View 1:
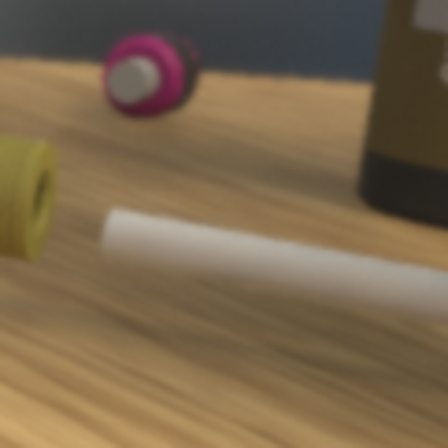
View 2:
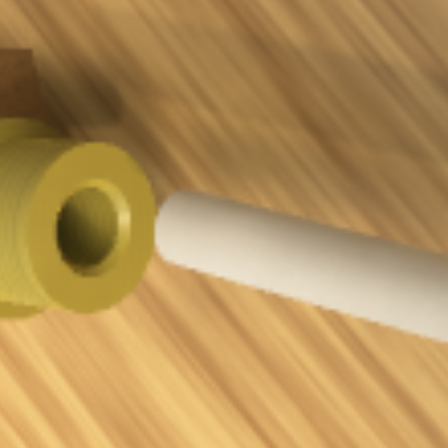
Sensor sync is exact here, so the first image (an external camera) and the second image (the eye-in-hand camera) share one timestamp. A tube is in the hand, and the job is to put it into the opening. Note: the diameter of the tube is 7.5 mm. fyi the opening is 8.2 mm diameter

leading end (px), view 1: [111, 235]
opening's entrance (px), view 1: [41, 203]
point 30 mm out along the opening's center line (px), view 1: [242, 235]
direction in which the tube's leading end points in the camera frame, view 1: [-0.92, -0.24, 0.31]
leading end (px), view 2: [182, 226]
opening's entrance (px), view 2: [93, 228]
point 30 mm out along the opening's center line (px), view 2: [290, 250]
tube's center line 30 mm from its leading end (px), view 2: [403, 286]
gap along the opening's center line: 1.1 cm
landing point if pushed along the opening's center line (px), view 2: [115, 219]
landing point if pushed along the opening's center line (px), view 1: [39, 223]
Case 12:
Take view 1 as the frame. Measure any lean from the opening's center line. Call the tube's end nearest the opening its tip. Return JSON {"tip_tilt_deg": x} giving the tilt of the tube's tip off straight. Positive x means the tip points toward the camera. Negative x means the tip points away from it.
{"tip_tilt_deg": -7}
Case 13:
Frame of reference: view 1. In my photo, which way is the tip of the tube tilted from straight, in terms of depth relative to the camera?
Away from the camera
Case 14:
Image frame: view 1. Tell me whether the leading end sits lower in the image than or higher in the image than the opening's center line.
lower
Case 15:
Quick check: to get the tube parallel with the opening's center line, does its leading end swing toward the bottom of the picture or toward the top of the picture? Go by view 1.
down
